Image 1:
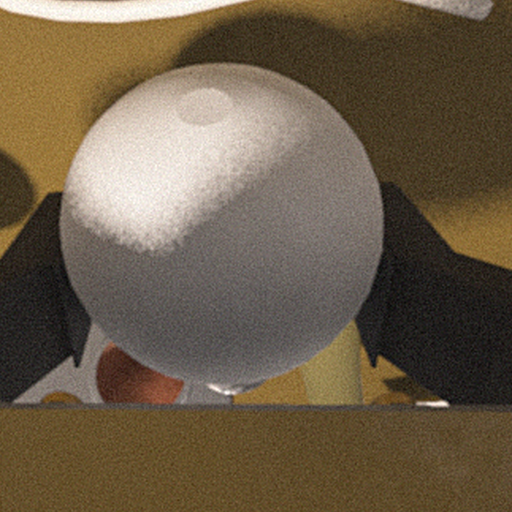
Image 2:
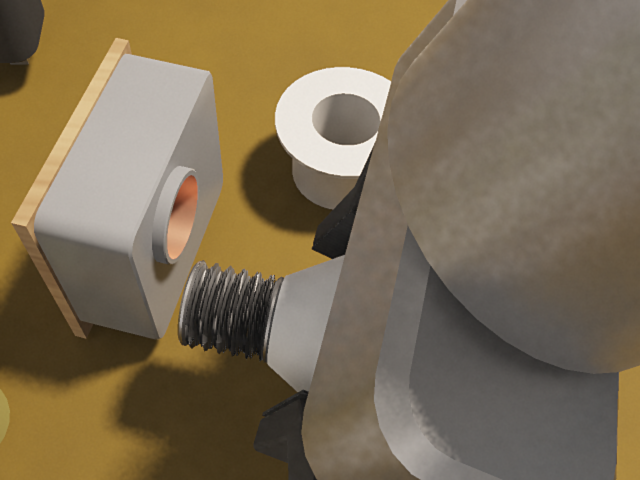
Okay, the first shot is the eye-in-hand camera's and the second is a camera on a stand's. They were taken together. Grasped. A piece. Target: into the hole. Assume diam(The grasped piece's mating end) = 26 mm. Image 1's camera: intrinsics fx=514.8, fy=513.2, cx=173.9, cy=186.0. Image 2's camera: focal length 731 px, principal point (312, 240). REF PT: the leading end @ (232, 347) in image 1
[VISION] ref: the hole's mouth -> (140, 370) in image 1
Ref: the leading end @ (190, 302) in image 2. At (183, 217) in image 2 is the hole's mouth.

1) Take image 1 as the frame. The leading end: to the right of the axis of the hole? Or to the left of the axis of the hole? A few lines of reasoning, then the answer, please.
Leading end at (232, 347), hole at (140, 370)
Gap along the axis ≈ 11.1 mm
Pushed straight in, it lands at (232, 362)
Its miss has a component of 91.2 px to the right
Scale that way ≈ 3.47 px/mm
Offset = 91.2 / 3.47 = 26.3 mm
Answer: Right
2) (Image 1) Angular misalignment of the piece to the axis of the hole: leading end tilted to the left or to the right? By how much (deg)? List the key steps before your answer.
Leading end at (232, 347)
50 mm back along its center line: (220, 247)
If it were straight, that would be at (233, 248)
The difference has a component of 12.2 px to the left
At about 5.08 px/mm, that's 12.2 / 5.08 = 2.4 mm
Its back end leans asin(2.4 / 50) = 3° that way, so its leading end points to the right
Answer: Right, 3 degrees
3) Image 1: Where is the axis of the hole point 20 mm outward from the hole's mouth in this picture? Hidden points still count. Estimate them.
(130, 343)
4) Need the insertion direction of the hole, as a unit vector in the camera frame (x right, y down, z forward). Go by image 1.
[0.08, 0.63, 0.77]
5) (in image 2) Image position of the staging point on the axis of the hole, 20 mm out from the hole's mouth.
(245, 231)
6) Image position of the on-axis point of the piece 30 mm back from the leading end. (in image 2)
(291, 322)
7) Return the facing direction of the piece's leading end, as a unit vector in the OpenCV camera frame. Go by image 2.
[-0.98, -0.19, 0.07]
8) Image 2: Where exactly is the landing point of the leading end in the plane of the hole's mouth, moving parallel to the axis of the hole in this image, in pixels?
(153, 293)
